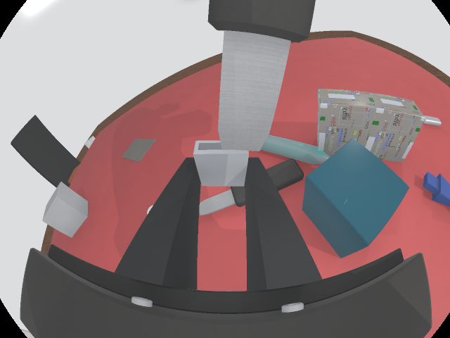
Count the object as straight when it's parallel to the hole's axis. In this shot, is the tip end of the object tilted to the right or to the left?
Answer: It's tilted to the left.
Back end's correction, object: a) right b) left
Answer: b
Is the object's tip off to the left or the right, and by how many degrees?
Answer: The left, 4°
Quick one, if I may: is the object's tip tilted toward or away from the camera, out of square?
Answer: Toward
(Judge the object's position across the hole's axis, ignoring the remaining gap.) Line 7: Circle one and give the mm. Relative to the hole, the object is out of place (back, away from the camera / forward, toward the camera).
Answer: Forward, toward the camera, 4.9 mm
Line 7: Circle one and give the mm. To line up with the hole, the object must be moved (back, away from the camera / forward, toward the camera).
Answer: Back, away from the camera, 4.9 mm
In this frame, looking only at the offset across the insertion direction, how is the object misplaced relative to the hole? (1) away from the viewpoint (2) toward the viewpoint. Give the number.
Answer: 2
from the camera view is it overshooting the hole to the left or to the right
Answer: to the right
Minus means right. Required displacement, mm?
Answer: 7.0 mm
